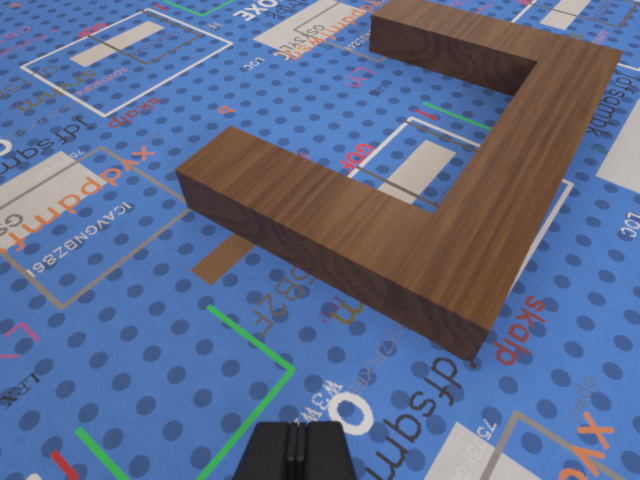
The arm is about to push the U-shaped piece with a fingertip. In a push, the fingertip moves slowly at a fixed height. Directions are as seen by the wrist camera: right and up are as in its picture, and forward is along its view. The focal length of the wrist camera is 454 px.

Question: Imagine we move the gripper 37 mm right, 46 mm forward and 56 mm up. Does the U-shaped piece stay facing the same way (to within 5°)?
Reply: Yes.

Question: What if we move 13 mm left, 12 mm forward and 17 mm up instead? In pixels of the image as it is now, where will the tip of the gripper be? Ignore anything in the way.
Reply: [251, 362]
